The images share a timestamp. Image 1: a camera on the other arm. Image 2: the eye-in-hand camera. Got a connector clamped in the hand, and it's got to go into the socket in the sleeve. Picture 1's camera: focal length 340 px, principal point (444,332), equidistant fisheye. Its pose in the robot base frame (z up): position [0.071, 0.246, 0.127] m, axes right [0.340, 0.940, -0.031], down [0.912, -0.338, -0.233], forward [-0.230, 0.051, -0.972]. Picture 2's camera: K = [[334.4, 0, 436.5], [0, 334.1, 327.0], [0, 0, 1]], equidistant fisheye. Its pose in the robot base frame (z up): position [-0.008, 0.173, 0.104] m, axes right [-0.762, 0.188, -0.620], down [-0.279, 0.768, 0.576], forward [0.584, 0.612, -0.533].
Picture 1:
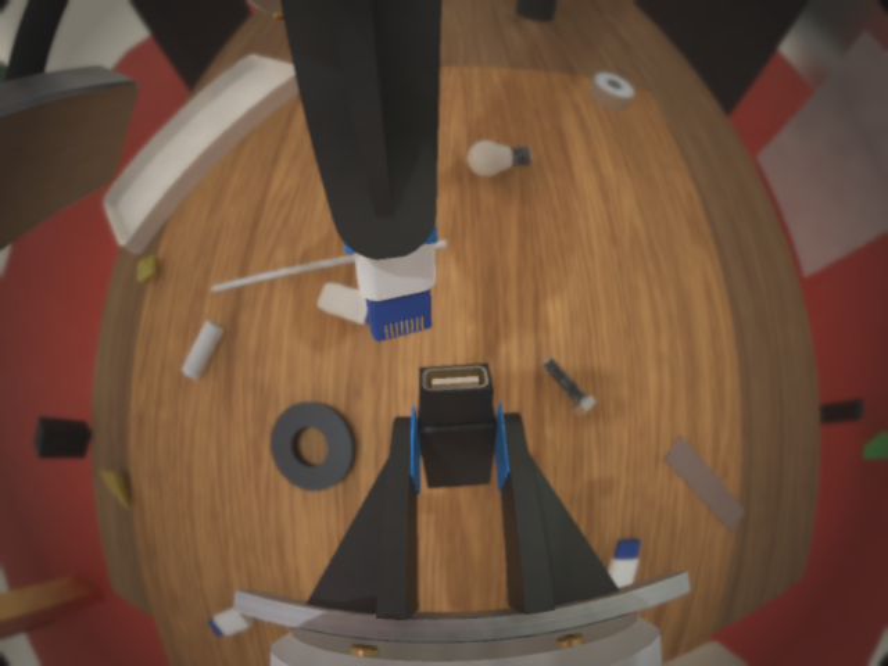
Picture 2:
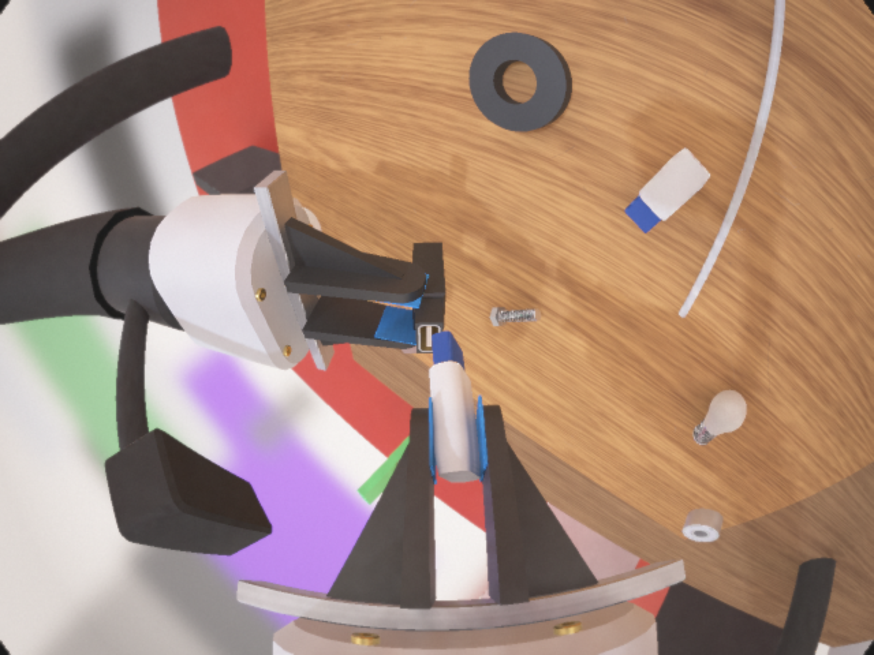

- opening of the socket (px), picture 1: (455,378)
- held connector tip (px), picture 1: (401,328)
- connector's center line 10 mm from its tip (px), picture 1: (397,291)
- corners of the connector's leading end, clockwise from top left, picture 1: (369,329), (424,316), (433,328), (375,343)
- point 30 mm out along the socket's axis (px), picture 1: (451,264)
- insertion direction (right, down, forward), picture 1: [0.04, 0.81, 0.59]
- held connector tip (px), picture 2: (447,344)
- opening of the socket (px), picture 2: (429,339)
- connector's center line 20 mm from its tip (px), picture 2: (453,403)
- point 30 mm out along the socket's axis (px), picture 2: (431,415)
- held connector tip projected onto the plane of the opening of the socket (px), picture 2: (445,316)
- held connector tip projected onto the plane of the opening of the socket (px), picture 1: (406,365)

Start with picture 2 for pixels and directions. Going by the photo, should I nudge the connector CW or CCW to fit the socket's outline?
Nudge it 22° CW.

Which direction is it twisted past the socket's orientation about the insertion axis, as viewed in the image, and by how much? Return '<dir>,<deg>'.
counterclockwise,22

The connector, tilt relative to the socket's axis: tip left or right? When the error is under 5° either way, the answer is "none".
none

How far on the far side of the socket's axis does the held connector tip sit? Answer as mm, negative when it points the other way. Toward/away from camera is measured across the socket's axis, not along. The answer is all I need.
-11.9

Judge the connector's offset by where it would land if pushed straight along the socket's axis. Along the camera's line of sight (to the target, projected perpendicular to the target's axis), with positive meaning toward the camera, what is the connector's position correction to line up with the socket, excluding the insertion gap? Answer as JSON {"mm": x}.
{"mm": -11.9}

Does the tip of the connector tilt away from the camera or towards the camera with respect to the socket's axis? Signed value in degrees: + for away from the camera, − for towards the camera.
-2

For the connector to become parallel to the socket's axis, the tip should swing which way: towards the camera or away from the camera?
away

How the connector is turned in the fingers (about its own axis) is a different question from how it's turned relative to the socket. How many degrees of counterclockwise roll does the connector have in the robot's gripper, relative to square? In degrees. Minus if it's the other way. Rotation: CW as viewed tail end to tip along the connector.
18

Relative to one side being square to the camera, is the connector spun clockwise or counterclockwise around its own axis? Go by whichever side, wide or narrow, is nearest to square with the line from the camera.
counterclockwise
